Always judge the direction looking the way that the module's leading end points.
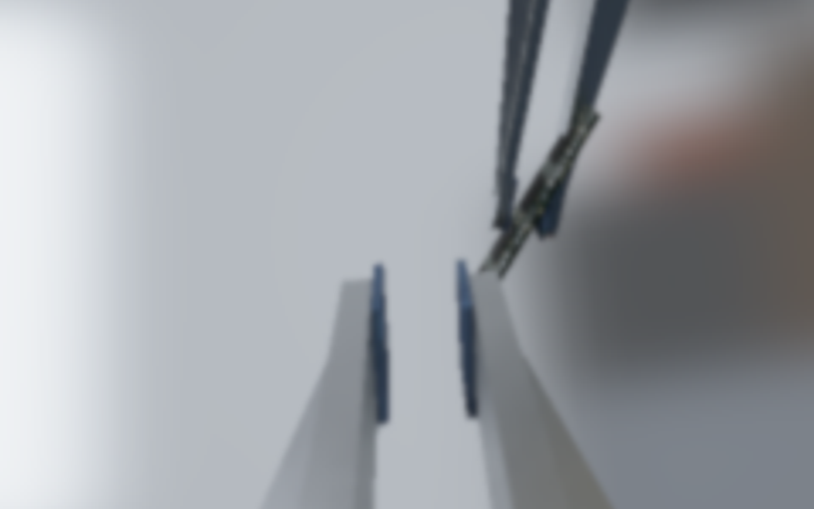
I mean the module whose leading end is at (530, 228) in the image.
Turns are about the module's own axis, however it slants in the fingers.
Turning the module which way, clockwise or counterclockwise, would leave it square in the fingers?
clockwise
